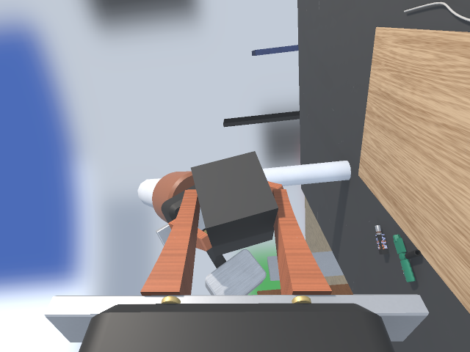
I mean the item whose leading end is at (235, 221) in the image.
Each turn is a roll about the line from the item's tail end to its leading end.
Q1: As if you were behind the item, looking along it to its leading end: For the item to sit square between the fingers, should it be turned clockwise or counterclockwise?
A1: Clockwise

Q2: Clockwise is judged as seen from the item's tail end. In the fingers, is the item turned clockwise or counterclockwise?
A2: Counterclockwise

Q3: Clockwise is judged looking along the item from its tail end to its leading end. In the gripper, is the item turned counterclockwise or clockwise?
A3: Counterclockwise
